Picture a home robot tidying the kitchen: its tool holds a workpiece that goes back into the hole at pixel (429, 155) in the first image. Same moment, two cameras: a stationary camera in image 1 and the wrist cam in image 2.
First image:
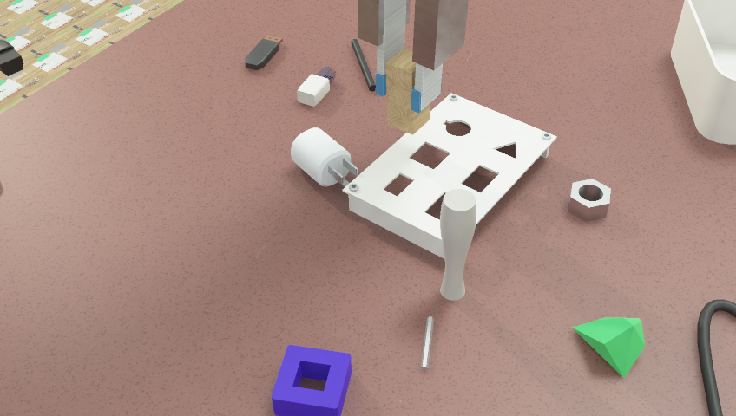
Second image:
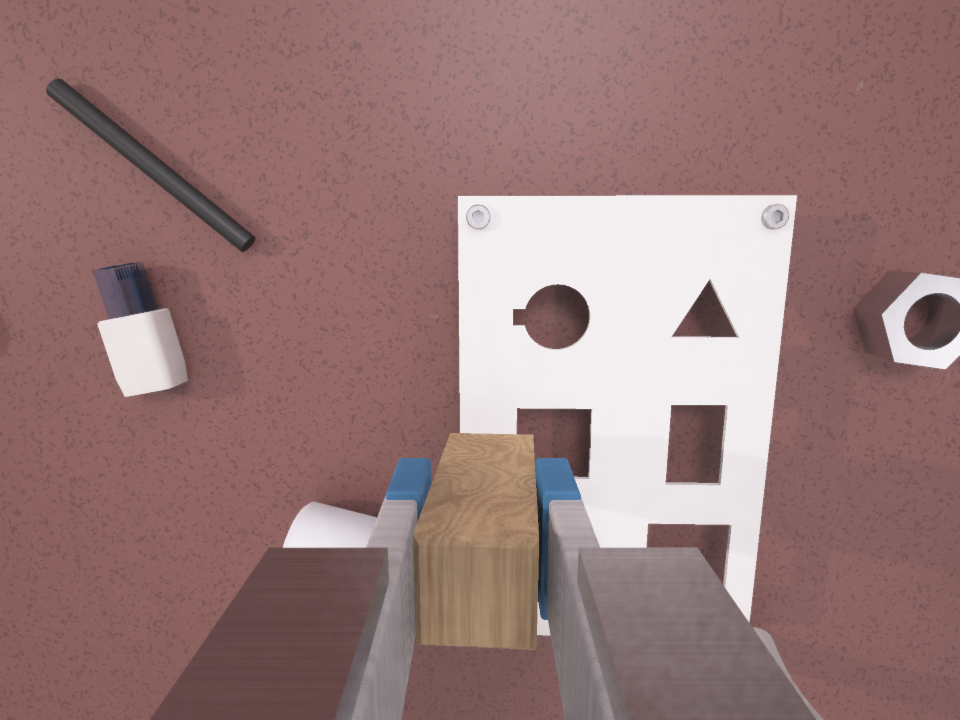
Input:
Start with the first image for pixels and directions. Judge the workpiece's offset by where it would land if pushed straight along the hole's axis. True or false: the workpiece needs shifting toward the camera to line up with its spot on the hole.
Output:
True
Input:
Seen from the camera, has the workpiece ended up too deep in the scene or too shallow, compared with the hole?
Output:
Too deep
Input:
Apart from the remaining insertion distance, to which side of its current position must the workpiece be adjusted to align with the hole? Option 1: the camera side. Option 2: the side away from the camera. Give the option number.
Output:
1
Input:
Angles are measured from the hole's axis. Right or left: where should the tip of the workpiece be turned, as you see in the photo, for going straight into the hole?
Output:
left
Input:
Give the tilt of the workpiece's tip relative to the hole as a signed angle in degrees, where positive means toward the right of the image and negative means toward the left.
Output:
+2°
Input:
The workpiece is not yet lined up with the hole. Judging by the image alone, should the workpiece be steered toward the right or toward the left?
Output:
Toward the right
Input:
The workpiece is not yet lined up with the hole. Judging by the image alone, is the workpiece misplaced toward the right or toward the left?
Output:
Toward the left
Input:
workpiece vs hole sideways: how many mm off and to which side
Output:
14.9 mm, left
